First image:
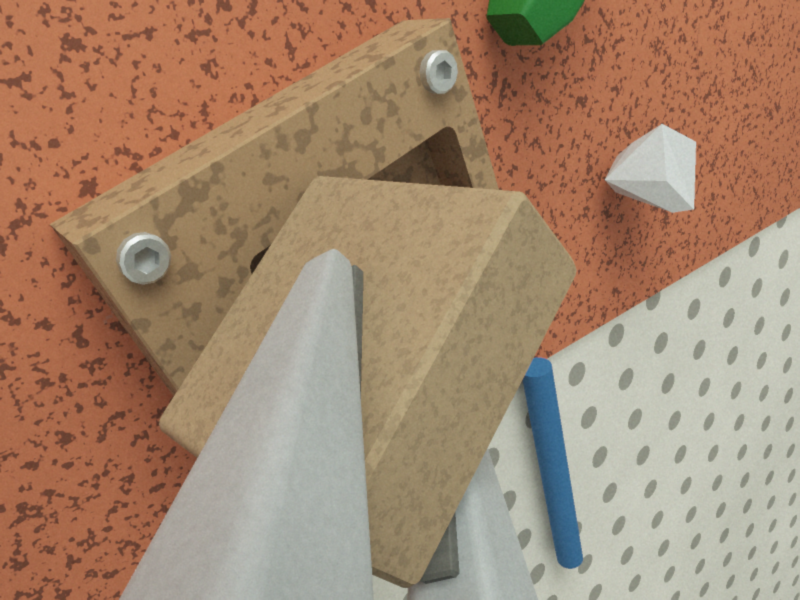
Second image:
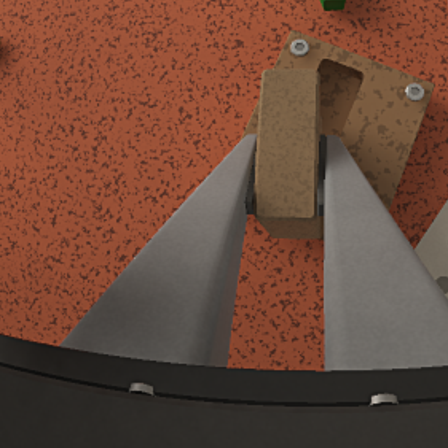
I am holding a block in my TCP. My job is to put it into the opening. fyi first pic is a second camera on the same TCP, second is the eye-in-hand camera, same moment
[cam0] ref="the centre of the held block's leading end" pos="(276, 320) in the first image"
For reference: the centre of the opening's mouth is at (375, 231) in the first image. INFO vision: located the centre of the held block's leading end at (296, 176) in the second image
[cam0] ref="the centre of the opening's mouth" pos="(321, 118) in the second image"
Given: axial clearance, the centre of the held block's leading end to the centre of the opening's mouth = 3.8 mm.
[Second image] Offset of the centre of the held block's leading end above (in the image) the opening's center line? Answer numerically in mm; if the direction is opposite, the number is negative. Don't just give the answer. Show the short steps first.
Leading end at (296, 176), opening at (321, 118)
Gap along the axis ≈ 3.8 mm
Pushed straight in, it lands at (296, 177)
Its miss has a component of 60.4 px toward the bottom of the picture
Scale that way ≈ 3.16 px/mm
Offset = 60.4 / 3.16 = 19.1 mm
Answer: -19.1
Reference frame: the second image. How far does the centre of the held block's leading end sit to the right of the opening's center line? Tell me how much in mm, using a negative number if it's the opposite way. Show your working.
Leading end at (296, 176), opening at (321, 118)
Gap along the axis ≈ 3.8 mm
Pushed straight in, it lands at (296, 177)
Its miss has a component of 22.8 px to the left
Scale that way ≈ 3.22 px/mm
Offset = 22.8 / 3.22 = 7.1 mm
Answer: -7.1
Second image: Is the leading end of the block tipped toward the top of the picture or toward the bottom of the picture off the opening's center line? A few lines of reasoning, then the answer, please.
Leading end at (296, 176)
30 mm back along its center line: (288, 145)
If it were straight, that would be at (287, 160)
The difference has a component of 14.5 px toward the top of the picture
At about 4.07 px/mm, that's 14.5 / 4.07 = 3.6 mm
Its rear end leans asin(3.6 / 30) = 7° that way, so its leading end points toward the bottom of the picture
Answer: down
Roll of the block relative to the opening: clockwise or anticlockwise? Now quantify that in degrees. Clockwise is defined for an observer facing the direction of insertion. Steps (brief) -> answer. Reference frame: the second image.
Across its leading end, its midline runs from (274, 175) to (317, 176)
Matched to the opening, that would run from (276, 168) to (316, 184)
So it's rolled about 22° anticlockwise
Answer: anticlockwise, 22°
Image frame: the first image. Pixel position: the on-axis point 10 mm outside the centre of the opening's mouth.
(417, 246)
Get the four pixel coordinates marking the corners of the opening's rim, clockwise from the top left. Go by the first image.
(245, 262), (452, 121), (478, 207), (292, 348)
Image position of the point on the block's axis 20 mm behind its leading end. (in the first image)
(374, 356)
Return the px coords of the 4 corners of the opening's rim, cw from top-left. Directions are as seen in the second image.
(322, 56), (366, 73), (320, 183), (275, 165)
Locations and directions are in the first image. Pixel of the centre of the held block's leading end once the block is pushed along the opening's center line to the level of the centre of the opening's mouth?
(263, 312)
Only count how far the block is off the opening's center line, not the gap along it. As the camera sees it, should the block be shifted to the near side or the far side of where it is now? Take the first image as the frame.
the far side
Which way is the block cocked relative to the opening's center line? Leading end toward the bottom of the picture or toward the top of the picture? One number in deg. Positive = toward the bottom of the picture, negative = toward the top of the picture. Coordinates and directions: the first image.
7
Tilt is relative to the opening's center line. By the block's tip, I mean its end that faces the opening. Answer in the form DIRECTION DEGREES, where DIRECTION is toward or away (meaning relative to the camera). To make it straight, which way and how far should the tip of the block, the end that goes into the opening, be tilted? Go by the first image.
away 2
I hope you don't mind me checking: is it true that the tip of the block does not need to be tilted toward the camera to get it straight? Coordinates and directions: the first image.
Yes
